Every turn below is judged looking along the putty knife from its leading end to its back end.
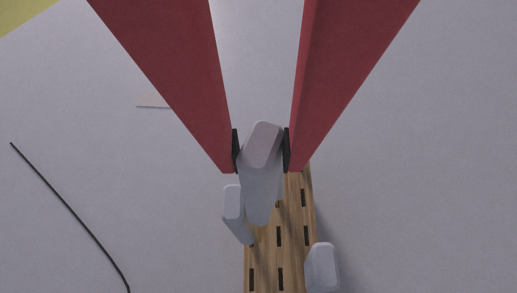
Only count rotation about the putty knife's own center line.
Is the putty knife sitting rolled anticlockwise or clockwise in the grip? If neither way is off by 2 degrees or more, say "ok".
Anticlockwise

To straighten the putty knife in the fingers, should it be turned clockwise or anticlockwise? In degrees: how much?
Clockwise, 22 degrees
